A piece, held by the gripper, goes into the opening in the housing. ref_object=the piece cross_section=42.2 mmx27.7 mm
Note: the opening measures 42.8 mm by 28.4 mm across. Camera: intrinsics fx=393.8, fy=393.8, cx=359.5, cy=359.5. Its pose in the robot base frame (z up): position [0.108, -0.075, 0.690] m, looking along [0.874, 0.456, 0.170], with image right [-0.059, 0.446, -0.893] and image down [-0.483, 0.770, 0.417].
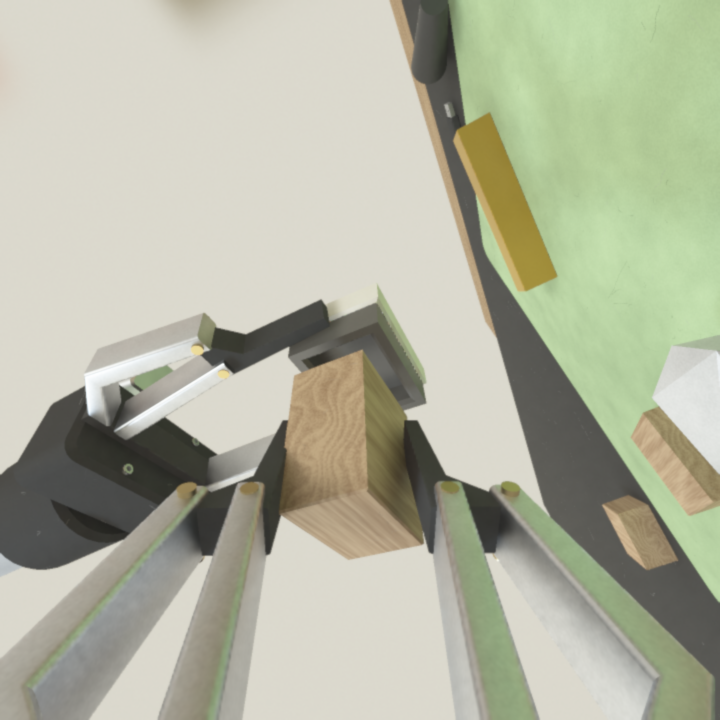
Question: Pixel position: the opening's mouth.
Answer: [361, 382]
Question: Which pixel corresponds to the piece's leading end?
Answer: [354, 395]
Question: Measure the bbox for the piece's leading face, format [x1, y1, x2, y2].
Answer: [296, 350, 405, 431]
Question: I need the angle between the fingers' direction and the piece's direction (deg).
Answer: 29
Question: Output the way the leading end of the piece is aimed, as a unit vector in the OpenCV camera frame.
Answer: [-0.02, -0.70, 0.71]
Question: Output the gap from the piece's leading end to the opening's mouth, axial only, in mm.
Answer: 13.8
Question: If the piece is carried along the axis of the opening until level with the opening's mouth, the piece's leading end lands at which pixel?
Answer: [353, 370]
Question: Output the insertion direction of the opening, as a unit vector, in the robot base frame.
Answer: [0.96, -0.23, -0.15]
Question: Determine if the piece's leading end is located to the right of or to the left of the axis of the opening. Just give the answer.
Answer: Left
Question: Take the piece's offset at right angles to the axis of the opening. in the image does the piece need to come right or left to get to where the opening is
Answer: right
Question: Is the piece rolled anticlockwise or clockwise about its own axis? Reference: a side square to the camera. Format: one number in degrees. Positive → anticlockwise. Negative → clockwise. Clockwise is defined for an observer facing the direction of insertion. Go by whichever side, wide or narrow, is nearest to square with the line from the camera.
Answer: +26
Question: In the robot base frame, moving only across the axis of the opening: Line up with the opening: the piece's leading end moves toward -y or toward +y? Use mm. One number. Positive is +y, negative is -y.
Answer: +8.1
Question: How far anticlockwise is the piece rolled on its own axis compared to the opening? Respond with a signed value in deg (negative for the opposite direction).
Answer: 0
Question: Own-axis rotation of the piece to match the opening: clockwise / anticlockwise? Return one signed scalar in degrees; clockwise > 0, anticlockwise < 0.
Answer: 0
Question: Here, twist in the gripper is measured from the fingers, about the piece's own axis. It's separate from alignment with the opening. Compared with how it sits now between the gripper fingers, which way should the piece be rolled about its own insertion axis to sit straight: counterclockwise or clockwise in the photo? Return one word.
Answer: clockwise
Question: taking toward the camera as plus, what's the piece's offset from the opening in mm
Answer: +7.6 mm
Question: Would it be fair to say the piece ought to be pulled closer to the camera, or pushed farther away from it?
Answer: pushed
